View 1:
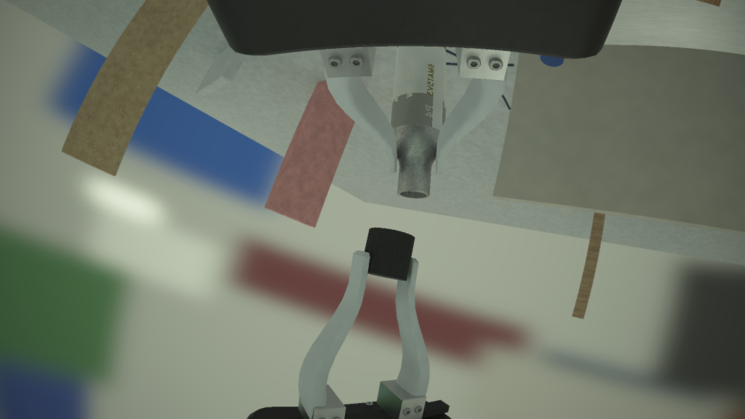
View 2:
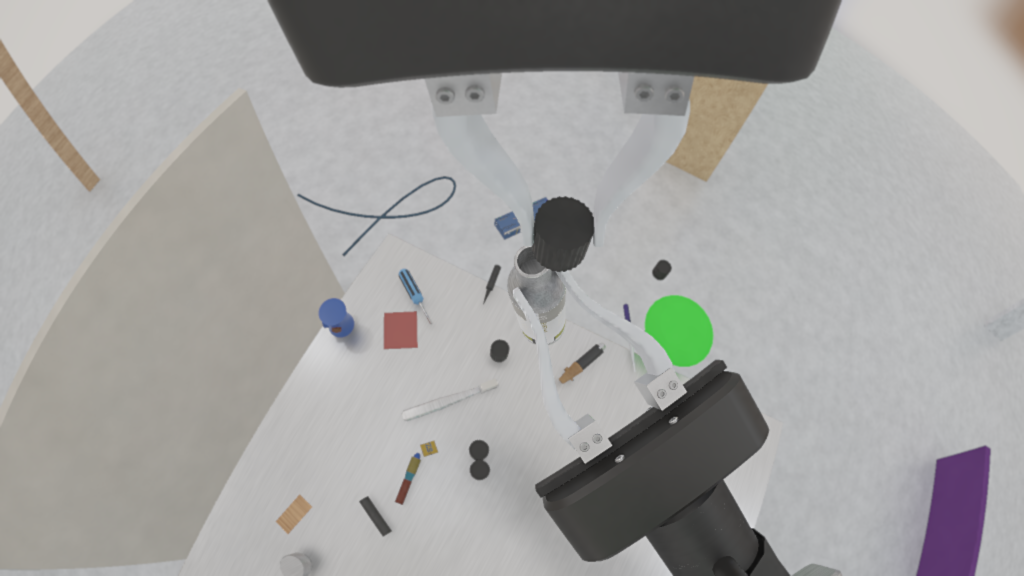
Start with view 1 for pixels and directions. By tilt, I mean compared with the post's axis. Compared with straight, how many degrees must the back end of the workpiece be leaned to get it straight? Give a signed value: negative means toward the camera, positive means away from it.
+4°
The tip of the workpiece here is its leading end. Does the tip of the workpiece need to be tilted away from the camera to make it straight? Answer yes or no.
no
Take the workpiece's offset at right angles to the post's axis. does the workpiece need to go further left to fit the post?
no
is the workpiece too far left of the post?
yes
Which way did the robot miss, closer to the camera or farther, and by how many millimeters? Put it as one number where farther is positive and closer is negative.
-10.9 mm
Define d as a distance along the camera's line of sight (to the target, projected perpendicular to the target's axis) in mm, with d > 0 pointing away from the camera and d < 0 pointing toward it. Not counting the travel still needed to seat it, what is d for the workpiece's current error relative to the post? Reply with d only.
-10.9
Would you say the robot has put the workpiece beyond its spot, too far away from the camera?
No
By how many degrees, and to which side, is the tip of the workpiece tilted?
6° to the right
